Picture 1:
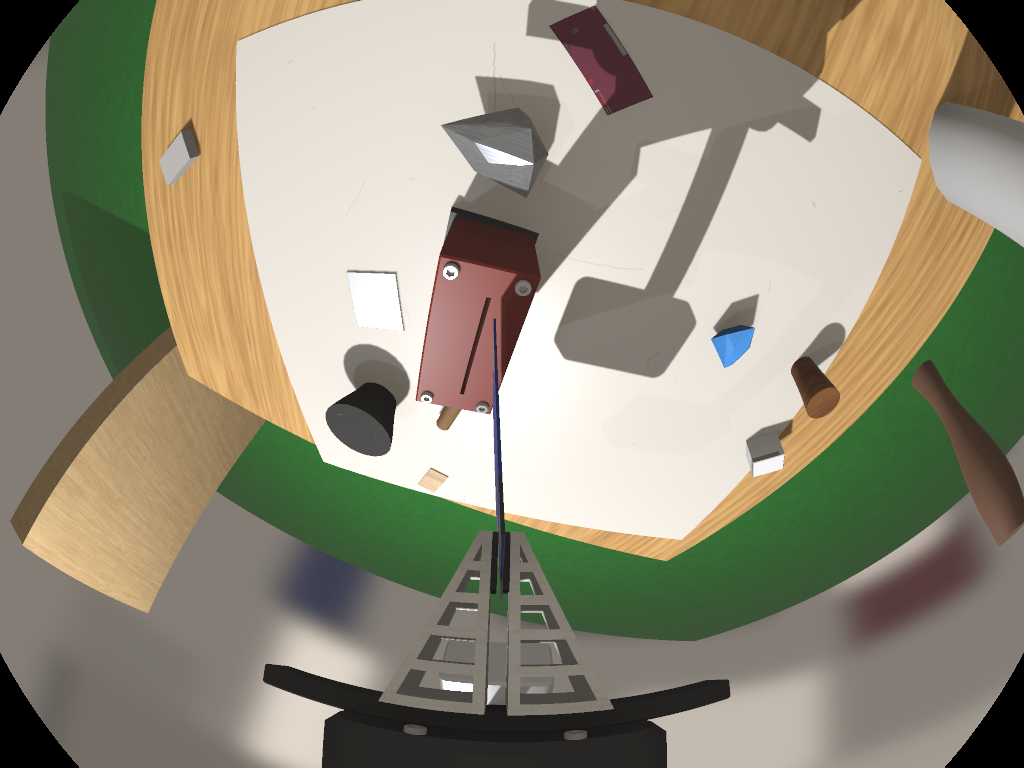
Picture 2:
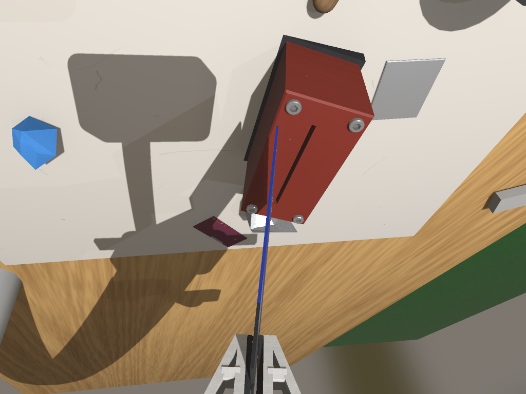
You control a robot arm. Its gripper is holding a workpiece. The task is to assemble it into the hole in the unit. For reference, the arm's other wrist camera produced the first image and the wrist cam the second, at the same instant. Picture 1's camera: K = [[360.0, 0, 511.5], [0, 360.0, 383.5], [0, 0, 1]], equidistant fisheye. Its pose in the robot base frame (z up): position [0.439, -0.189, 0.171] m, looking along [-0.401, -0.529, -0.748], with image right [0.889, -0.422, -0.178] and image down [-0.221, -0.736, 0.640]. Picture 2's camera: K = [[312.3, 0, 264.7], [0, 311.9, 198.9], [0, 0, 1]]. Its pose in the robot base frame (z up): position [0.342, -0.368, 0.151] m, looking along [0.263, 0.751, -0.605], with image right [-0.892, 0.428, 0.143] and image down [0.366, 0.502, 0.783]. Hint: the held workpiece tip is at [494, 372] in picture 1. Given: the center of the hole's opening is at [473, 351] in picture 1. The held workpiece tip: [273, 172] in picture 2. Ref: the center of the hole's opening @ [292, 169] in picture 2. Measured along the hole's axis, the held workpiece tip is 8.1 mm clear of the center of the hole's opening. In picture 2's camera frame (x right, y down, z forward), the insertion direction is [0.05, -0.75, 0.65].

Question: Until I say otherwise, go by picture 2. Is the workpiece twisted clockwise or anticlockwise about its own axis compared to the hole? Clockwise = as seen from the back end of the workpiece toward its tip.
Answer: anticlockwise

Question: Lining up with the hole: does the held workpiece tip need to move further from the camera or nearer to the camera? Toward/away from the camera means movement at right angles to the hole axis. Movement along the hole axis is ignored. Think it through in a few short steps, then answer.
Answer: Picture 2: tip at [273, 172], hole at [292, 169]
Picture 1: tip at [494, 372], hole at [473, 351]
Let g be the gap along the axis, d the offset away from picture 2's camera, and s the offset to the right in picture 2
s ≈ -8.7 mm
In picture 2 it looks 1.1 mm out along the axis: 0.69 g + 0.72 d + 0.03 s = 1.1
In picture 1 it looks 8.4 mm out along the axis: 0.63 g - 0.77 d + 0.13 s = 8.4
Solving: g = 8.0 mm, d = -5.8 mm
Final answer: further

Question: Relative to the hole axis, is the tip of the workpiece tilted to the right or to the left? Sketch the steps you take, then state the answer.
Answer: Tip at [273, 172]
50 mm back along its center line: [263, 272]
If it were straight, that would be at [268, 269]
The difference has a component of 5.3 px to the left
At about 2.77 px/mm, that's 5.3 / 2.77 = 1.9 mm
Its back end leans asin(1.9 / 50) = 2° that way, so its tip points to the right
Final answer: right

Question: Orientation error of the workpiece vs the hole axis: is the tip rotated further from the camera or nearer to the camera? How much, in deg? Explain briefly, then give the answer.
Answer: If it were straight, the workpiece would be seen about 44° from end-on
It's seen about 47° from end-on
Its back end leans 47 - 44 = 3° further from the camera, so its tip points nearer to the camera
Final answer: 3 degrees nearer

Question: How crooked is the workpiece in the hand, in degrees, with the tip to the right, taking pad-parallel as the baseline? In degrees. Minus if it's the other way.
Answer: 4

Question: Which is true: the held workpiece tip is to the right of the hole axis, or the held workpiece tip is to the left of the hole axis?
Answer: left
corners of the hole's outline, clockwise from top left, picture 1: [486, 297], [491, 299], [464, 394], [460, 393]
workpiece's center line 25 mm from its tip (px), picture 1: [495, 415]
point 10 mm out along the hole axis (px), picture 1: [472, 366]
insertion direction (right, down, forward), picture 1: [-0.02, -0.69, 0.72]
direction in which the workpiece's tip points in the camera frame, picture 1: [-0.06, -0.66, 0.75]
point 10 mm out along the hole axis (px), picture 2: [292, 184]
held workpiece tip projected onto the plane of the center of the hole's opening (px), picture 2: [274, 160]
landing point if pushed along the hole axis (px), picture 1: [494, 360]
